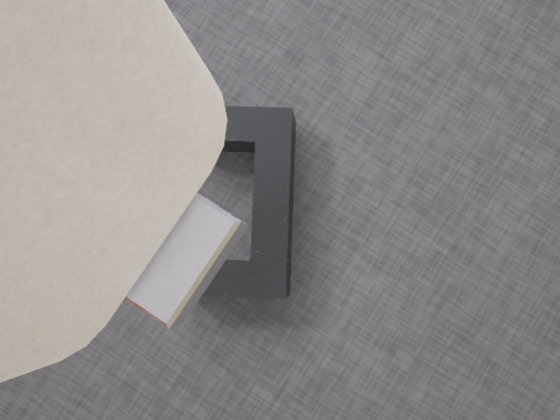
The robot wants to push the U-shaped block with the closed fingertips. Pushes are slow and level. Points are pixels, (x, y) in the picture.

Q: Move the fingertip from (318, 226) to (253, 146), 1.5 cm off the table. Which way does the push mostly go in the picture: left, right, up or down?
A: up

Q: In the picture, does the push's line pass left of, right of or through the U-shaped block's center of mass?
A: Right of it

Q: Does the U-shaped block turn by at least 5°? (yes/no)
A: yes
